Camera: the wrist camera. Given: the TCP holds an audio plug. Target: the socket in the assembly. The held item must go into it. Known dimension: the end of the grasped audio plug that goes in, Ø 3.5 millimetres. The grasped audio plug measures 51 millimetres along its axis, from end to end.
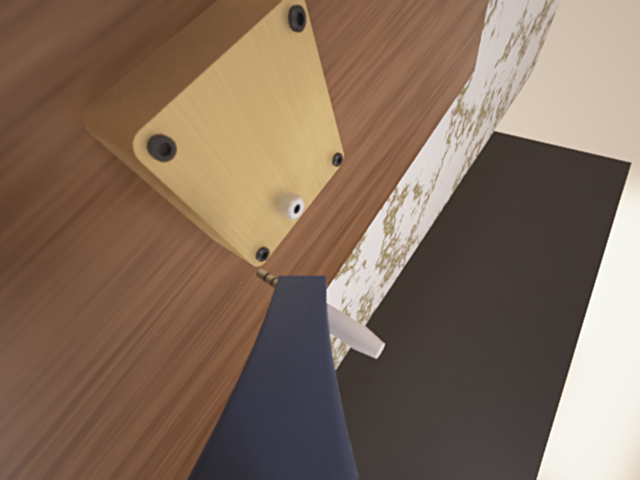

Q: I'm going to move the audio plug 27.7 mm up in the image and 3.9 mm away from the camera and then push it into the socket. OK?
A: Yes. It's already straight, so go ahead.
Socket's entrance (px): (296, 209)
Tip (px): (258, 272)
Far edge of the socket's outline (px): (299, 211)
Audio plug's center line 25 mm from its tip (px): (311, 306)
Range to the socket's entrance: 11.5 cm
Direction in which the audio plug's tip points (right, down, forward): [-0.80, -0.42, 0.43]
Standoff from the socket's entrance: 1.8 mm
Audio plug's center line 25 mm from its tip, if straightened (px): (311, 306)
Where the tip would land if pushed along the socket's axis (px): (255, 269)
